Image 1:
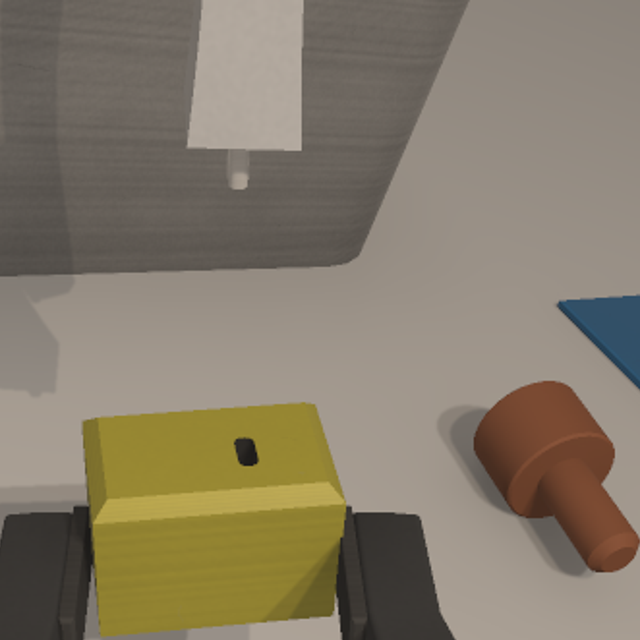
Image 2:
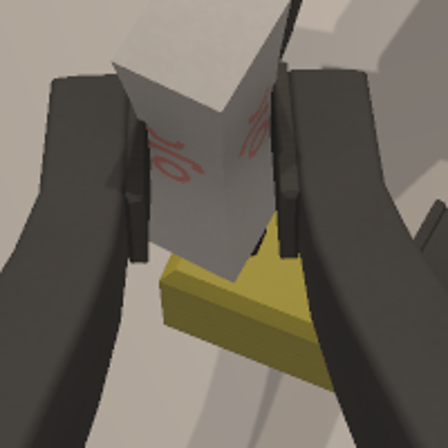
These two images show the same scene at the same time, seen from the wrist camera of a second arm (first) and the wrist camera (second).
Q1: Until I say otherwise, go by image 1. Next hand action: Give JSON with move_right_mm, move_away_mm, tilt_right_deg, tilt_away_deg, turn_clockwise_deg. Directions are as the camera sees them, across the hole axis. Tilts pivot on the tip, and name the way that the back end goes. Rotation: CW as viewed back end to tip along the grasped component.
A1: {"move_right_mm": 2.0, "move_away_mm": -10.8, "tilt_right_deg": -2, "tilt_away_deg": 0, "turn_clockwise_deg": -6}
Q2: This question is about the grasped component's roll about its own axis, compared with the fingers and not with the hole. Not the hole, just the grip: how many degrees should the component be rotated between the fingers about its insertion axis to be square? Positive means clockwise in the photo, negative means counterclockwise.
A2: -30°
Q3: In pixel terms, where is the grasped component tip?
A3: (237, 178)
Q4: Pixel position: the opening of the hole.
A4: (246, 451)
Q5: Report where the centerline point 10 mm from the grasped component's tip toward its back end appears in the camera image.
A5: (243, 79)
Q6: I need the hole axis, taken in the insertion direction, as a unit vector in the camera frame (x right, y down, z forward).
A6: [-0.01, 0.71, 0.71]
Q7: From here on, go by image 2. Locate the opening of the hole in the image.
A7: (254, 239)
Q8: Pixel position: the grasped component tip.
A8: (220, 236)
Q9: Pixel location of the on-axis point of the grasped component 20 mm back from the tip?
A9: (213, 157)
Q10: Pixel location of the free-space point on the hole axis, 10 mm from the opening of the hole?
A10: (255, 209)
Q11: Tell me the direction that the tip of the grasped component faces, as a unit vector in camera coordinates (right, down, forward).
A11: [0.02, 0.44, 0.90]
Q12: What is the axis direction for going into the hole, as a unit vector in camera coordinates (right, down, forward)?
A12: [-0.01, 0.43, 0.90]
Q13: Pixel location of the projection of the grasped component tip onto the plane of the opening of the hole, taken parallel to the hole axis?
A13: (222, 313)
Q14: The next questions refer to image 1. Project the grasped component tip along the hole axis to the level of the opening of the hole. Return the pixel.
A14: (230, 390)
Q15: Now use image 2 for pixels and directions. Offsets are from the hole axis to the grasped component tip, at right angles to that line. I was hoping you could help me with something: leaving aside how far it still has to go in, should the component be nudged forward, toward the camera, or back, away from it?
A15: back
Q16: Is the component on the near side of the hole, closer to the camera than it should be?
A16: Yes
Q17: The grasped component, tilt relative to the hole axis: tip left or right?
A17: right
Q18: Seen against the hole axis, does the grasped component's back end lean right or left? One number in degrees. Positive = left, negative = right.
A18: 2
